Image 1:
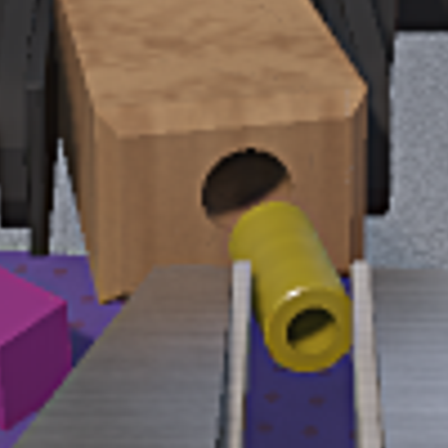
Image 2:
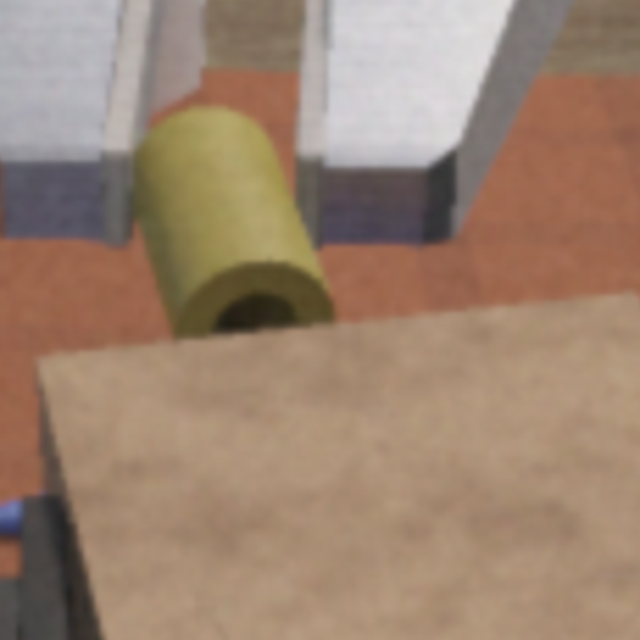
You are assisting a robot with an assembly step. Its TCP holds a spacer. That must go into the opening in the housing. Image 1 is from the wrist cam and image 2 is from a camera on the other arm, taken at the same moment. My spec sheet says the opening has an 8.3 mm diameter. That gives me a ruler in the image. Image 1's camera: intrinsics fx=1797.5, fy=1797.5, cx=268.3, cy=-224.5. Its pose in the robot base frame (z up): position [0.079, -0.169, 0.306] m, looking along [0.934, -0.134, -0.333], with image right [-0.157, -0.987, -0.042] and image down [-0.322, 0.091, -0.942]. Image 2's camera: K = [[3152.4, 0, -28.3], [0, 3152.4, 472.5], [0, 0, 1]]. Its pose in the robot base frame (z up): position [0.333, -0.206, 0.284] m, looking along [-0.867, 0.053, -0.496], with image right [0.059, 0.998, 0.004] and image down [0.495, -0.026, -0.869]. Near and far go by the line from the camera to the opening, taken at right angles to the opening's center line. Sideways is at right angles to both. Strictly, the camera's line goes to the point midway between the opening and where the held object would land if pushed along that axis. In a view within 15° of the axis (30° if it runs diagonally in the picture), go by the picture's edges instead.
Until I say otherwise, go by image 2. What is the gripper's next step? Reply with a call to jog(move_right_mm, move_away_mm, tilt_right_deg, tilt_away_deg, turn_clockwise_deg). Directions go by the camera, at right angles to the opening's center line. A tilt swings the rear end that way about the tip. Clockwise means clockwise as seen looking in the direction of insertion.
jog(0.0, 0.3, 0, 0, 0)
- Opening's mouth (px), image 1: (247, 192)
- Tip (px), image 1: (272, 242)
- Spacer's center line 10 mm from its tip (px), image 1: (299, 302)
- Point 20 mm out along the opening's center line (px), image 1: (297, 304)
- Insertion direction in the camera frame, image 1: [-0.21, -0.22, 0.95]
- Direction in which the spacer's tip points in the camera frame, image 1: [-0.21, -0.22, 0.95]
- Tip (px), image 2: (256, 330)
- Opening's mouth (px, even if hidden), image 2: (303, 464)
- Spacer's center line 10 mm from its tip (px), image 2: (216, 217)
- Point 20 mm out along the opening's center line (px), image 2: (219, 224)
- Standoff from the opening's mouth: 10.2 mm
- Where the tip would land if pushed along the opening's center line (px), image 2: (301, 459)
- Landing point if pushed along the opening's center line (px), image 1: (248, 189)
